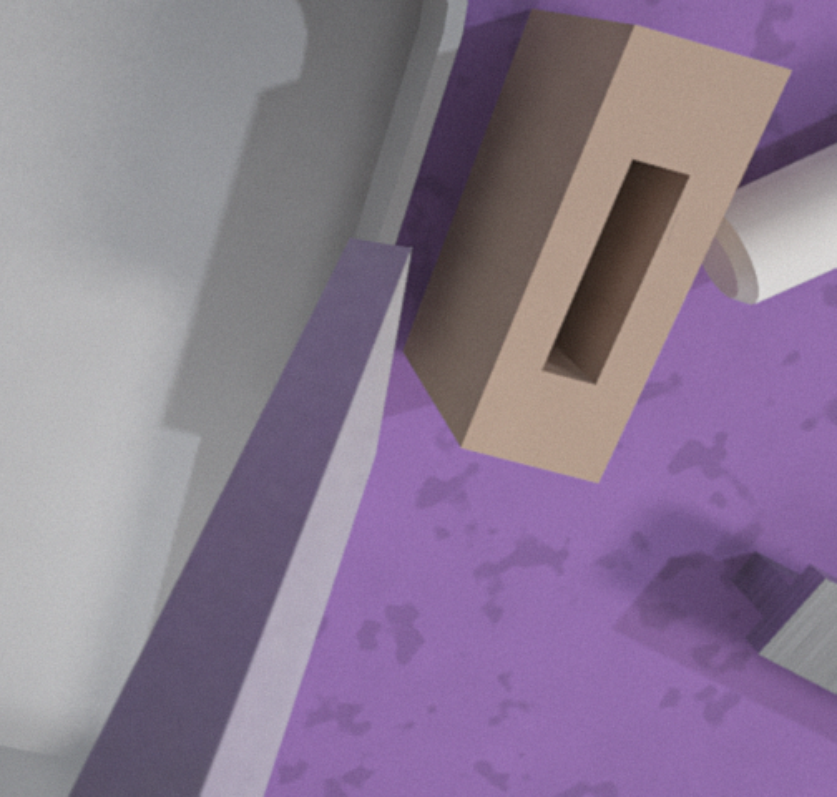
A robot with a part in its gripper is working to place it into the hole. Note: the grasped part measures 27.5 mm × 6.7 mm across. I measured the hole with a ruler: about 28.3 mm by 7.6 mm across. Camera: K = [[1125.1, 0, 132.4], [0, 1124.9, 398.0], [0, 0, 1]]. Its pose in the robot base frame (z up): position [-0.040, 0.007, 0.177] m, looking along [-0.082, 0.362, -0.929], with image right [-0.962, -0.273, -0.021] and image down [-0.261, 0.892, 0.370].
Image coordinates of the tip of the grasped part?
(363, 351)
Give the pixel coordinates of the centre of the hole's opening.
(613, 276)
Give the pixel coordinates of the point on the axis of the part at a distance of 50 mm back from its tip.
(247, 642)
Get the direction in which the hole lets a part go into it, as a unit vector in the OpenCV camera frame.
[0.02, -0.37, 0.93]
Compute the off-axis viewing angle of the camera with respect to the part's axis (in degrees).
30°
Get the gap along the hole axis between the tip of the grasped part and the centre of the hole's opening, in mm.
15.2 mm
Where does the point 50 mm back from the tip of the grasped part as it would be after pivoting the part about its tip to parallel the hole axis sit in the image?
(477, 574)
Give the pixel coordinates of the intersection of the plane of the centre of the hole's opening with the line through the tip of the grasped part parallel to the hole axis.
(343, 311)
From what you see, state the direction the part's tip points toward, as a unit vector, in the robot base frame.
[-0.27, -0.26, -0.93]
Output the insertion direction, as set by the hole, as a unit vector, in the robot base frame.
[0.00, 0.00, -1.00]
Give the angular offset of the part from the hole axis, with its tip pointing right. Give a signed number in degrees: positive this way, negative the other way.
19
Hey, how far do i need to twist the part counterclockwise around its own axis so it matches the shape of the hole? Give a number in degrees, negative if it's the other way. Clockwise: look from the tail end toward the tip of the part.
-11
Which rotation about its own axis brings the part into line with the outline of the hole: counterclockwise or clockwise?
clockwise
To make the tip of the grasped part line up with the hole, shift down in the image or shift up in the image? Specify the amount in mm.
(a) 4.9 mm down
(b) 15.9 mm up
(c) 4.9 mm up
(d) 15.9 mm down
c
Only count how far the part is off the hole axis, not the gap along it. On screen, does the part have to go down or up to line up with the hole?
Up
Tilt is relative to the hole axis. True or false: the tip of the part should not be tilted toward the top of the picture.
True
